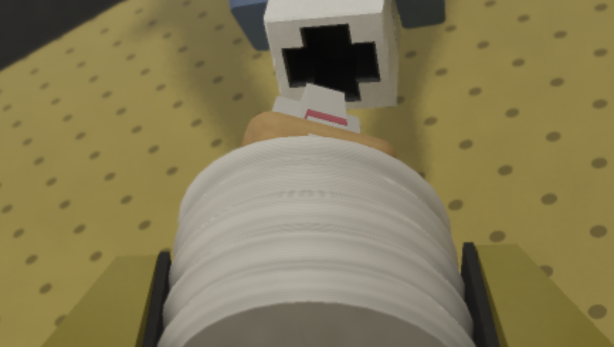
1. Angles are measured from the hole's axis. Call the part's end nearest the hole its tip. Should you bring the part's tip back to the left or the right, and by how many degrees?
The right, 6.4°

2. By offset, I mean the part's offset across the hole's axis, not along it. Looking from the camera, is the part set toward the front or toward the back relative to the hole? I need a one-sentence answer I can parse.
It is set toward the back.

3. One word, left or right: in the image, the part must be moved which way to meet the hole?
right

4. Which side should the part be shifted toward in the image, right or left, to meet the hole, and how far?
Right, 2 mm

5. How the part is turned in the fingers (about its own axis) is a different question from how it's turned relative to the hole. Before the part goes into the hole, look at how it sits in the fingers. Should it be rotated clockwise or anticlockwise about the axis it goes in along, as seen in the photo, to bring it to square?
It should be rotated anticlockwise.

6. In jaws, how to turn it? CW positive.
-19.6°

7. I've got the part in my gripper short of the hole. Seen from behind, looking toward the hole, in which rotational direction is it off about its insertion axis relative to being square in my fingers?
Clockwise

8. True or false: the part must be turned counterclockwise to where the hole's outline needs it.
True

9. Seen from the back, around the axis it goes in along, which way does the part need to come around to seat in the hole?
Counterclockwise

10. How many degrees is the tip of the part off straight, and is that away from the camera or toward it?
6.6°, away from the camera

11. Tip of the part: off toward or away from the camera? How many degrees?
Away, 6.6°
